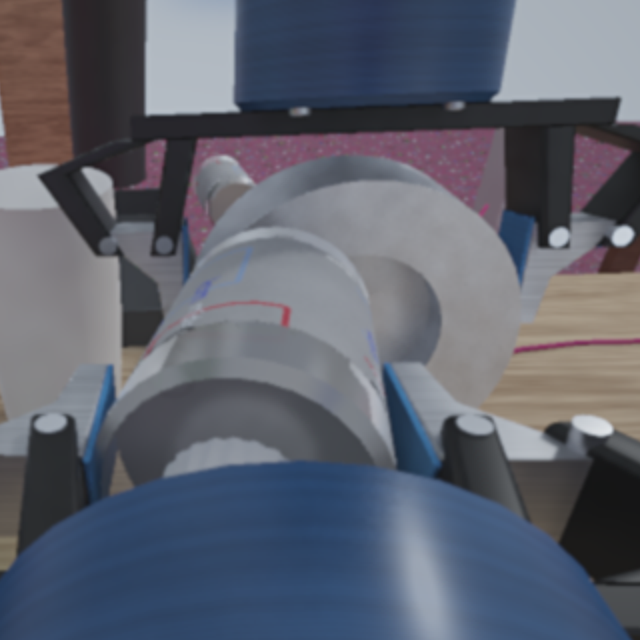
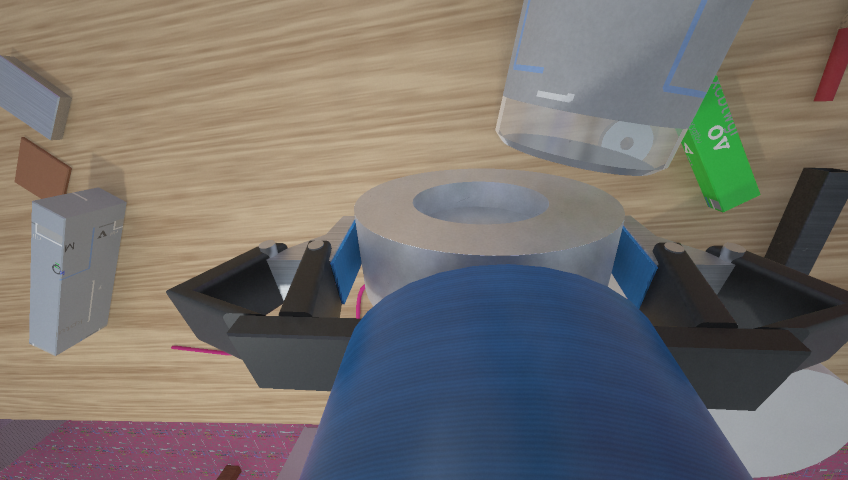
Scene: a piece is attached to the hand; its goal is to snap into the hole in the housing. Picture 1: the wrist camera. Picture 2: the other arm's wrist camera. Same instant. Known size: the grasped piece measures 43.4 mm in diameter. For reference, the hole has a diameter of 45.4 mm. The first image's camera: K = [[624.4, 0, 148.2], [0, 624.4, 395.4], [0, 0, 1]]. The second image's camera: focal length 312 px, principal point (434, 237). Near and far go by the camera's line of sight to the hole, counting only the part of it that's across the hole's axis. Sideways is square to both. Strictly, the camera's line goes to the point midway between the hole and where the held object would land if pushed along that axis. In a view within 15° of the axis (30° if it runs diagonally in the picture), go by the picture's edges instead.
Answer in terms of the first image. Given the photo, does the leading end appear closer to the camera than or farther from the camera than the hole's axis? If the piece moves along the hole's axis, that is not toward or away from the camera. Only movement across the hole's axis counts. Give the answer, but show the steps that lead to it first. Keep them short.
The first image: leading end at (272, 317), hole at (353, 336)
The second image: leading end at (573, 151), hole at (479, 198)
Let g be the gap along the axis, d the offset away from the first image's camera, and s the offset to the right in the first image
s ≈ -17.0 mm
In the first image it looks -11.6 mm out along the axis: 0.5 g + 0.86 d + 0.08 s = -11.6
In the second image it looks 13.2 mm out along the axis: 0.95 g + 0.28 d - 0.13 s = 13.2
Solving: g = 18.2 mm, d = -22.5 mm
So: closer
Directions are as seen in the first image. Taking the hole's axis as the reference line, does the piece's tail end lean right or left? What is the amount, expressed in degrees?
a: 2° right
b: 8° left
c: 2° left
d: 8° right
b
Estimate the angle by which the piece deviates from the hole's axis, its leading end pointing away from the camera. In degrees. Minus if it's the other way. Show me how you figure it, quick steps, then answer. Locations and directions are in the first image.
Leading end at (272, 317)
50 mm back along its center line: (250, 426)
If it were straight, that would be at (300, 443)
The difference has a component of 29.0 px closer to the camera
At about 4.86 px/mm, that's 29.0 / 4.86 = 6.0 mm
Its tail end leans asin(6.0 / 50) = 7° that way, so its leading end points farther from the camera
So: 7
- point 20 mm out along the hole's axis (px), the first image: (369, 373)
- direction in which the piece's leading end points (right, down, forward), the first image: [0.24, -0.47, 0.85]
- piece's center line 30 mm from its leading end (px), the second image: (620, 16)
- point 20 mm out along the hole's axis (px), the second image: (481, 138)
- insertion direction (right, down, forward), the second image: [0.03, 0.91, 0.42]
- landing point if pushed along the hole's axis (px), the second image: (563, 213)
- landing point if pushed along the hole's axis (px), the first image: (266, 287)
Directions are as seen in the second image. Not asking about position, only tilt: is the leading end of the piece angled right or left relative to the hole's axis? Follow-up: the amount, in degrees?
left, 10°
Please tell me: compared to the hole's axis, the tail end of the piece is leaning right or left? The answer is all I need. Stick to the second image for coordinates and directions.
right
